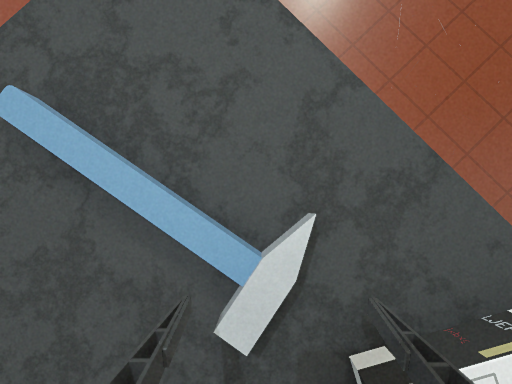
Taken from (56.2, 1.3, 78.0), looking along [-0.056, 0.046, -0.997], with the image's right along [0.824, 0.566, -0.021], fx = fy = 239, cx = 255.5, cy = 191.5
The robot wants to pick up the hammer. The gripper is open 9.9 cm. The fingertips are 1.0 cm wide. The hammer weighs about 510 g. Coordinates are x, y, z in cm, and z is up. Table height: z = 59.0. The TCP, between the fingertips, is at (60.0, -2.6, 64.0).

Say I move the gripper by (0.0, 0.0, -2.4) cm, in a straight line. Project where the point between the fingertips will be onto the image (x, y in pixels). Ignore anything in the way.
(275, 289)

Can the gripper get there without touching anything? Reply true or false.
true

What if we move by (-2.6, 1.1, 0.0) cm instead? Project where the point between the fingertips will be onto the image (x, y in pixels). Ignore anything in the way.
(252, 261)

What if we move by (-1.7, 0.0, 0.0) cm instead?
(253, 286)
